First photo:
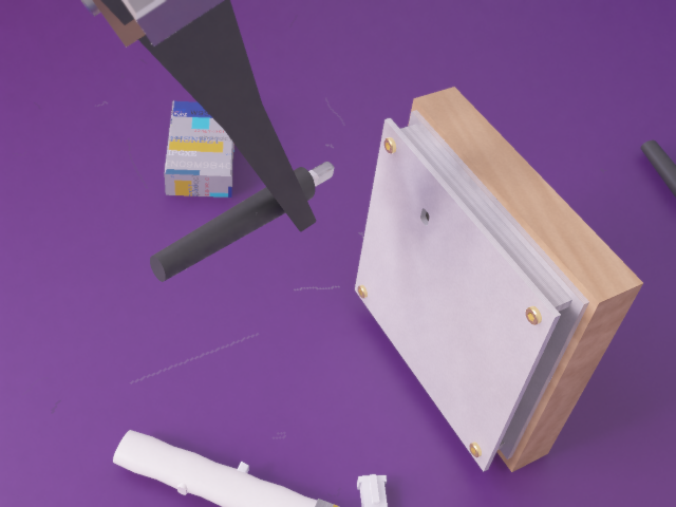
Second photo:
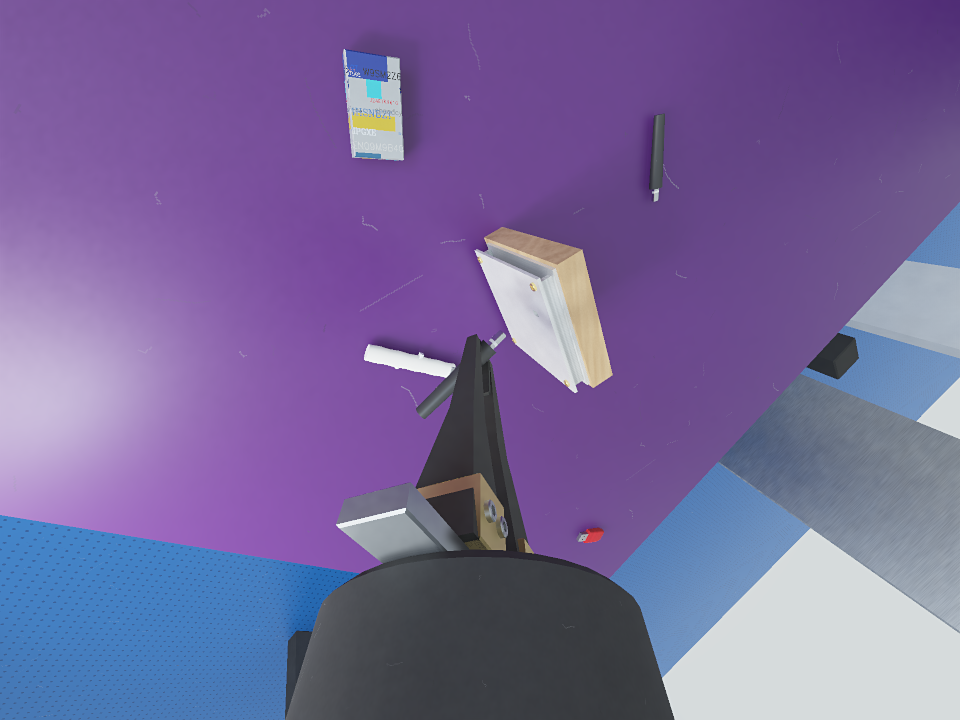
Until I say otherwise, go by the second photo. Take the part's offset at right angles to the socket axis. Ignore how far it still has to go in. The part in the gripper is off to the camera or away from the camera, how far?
To the camera, 23 mm.
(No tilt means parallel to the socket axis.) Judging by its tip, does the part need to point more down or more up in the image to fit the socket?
down
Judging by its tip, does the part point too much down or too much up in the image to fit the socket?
up
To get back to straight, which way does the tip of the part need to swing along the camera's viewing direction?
Away from the camera
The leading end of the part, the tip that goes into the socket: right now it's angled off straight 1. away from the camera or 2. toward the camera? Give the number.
2
